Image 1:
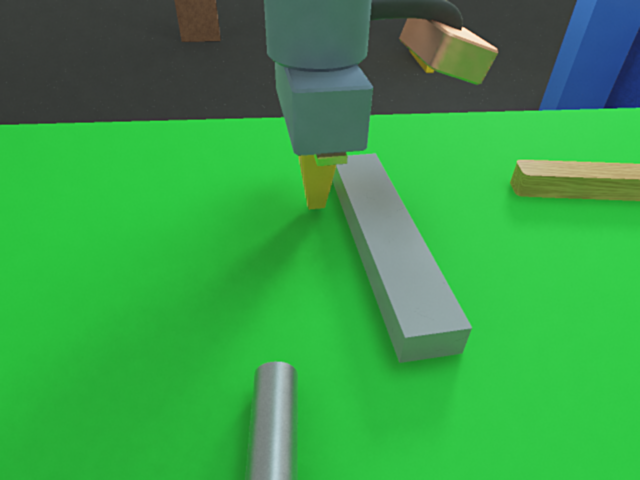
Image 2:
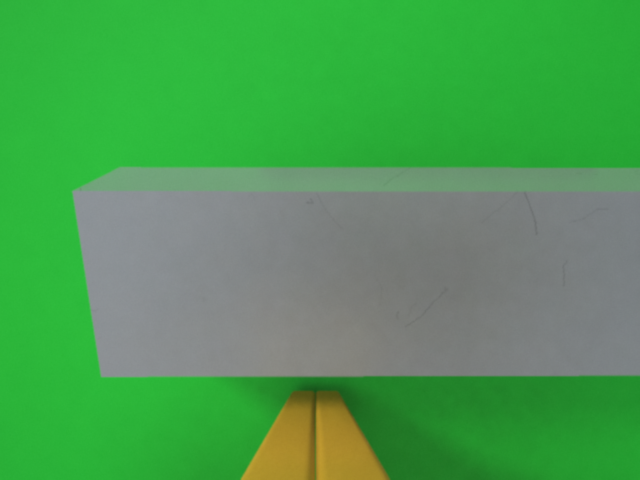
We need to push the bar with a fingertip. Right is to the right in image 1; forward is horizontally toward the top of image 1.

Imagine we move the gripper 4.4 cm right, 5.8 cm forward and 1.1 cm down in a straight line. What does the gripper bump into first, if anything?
The bar
